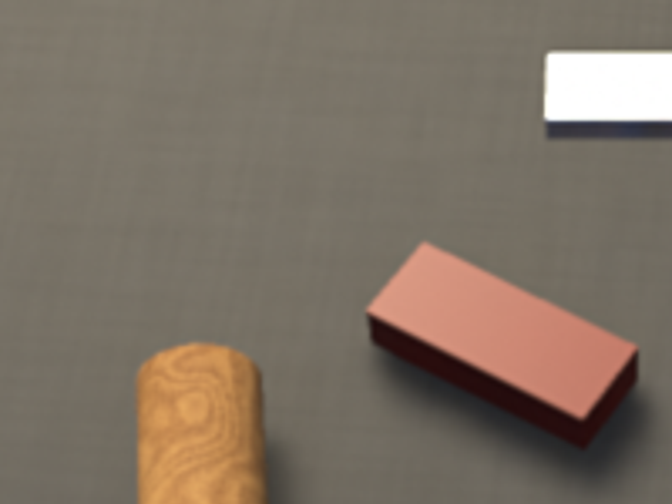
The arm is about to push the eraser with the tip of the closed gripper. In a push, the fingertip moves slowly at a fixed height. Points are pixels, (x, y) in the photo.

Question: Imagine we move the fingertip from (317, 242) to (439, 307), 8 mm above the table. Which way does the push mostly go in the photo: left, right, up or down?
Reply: right

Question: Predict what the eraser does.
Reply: It slides along with almost no turn.
